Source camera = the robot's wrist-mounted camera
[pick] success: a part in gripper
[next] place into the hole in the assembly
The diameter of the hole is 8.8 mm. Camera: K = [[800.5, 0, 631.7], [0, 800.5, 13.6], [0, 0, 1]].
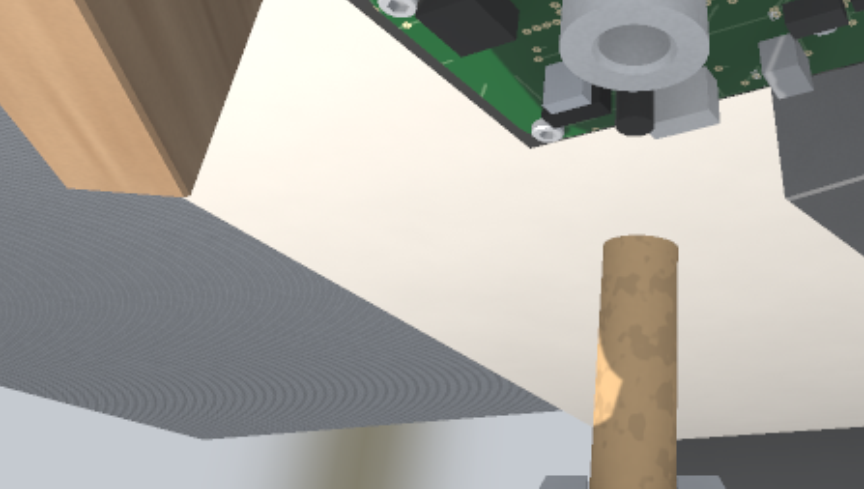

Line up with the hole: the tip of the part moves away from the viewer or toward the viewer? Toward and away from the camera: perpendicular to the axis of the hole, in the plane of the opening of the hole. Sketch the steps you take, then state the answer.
Leading end at (640, 246), hole at (634, 50)
Gap along the axis ≈ 23.4 mm
Pushed straight in, it lands at (639, 63)
Its miss has a component of 13.1 px away from the viewer
Scale that way ≈ 4.74 px/mm
Offset = 13.1 / 4.74 = 2.8 mm
Answer: Toward
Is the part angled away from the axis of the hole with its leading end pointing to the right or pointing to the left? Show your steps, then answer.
Leading end at (640, 246)
20 mm back along its center line: (633, 464)
If it were straight, that would be at (642, 462)
The difference has a component of 8.5 px to the left
At about 11.04 px/mm, that's 8.5 / 11.04 = 0.8 mm
Its back end leans asin(0.8 / 20) = 2° that way, so its leading end points to the right
Answer: Right
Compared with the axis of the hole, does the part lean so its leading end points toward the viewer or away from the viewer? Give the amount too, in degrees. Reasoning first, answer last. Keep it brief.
Leading end at (640, 246)
20 mm back along its center line: (633, 464)
If it were straight, that would be at (642, 462)
The difference has a component of 3.5 px away from the viewer
At about 1.98 px/mm, that's 3.5 / 1.98 = 1.8 mm
Its back end leans asin(1.8 / 20) = 5° that way, so its leading end points toward the viewer
Answer: 5 deg toward
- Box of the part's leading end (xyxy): [603, 235, 678, 257]
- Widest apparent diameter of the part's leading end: 74 px
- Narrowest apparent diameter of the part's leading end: 23 px
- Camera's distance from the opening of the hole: 9.7 cm
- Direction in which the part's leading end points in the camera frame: [0.04, -0.84, 0.55]
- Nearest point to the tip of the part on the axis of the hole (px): (634, 236)
